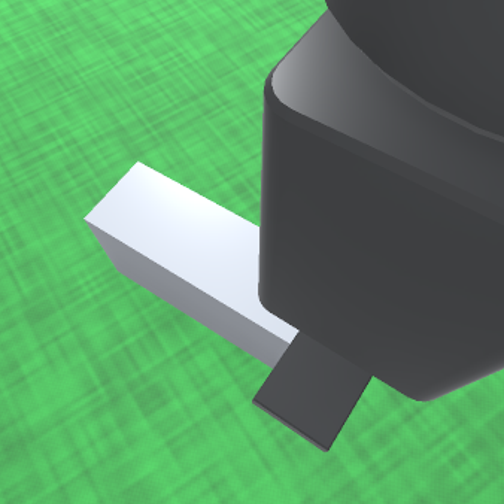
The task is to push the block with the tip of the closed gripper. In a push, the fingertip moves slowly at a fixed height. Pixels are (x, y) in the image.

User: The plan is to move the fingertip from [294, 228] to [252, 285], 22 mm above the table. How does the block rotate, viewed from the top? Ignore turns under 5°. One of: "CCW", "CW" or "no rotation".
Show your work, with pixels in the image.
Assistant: In the image, it goes mostly down.
The center of mass is at [212, 270].
The push's line passes right of the center of mass.
Pushing down, right of the center of mass, turns it clockwise.
Answer: CW
